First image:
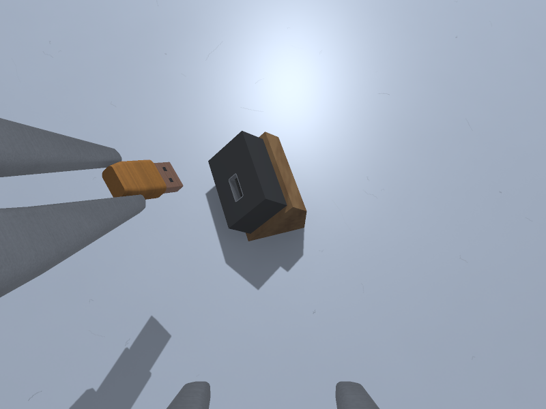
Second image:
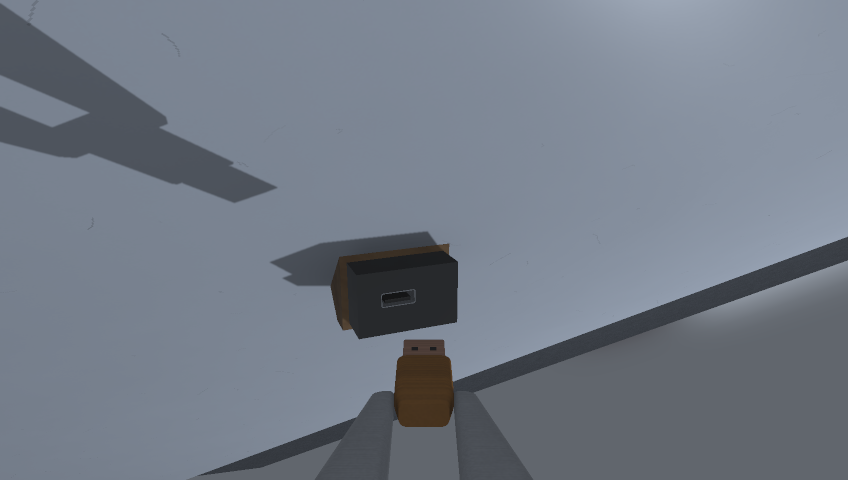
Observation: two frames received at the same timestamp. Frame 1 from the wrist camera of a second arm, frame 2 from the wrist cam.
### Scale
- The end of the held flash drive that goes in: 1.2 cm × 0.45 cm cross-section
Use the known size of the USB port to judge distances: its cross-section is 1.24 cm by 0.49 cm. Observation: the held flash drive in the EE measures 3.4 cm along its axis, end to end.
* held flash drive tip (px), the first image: (173, 176)
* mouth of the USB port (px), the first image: (235, 187)
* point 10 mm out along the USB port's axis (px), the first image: (219, 182)
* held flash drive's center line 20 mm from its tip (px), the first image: (139, 180)
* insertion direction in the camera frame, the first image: [0.67, 0.20, 0.71]
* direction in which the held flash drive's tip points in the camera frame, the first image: [0.51, -0.10, 0.85]
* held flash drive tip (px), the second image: (423, 346)
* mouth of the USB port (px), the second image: (398, 298)
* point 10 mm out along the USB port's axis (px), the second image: (407, 309)
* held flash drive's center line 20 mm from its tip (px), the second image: (423, 382)
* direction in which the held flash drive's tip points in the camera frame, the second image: [0.00, -0.31, 0.95]
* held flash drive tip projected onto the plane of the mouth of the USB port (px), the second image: (386, 300)
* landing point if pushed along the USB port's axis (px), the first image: (238, 196)
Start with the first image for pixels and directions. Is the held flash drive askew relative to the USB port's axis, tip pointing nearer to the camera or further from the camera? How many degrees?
16.0° further
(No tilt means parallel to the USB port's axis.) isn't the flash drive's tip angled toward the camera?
no
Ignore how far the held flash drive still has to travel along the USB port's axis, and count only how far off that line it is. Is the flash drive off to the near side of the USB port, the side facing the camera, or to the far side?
near
